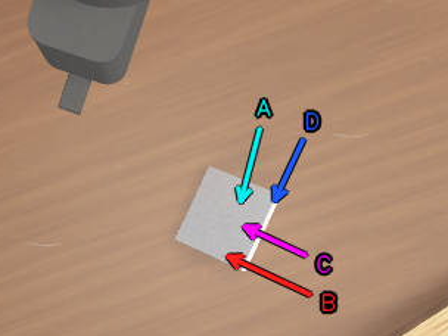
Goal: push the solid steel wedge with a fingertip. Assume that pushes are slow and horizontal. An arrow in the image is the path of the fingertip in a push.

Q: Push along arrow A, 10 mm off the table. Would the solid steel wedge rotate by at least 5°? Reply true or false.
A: false
